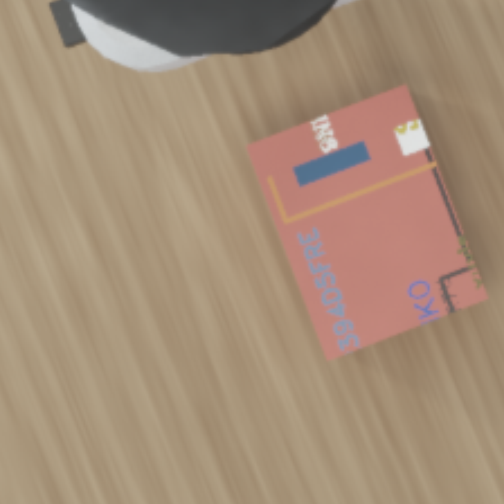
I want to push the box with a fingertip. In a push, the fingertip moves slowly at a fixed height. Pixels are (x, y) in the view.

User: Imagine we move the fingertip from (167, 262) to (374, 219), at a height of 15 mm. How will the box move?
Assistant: It slides along with almost no turn.
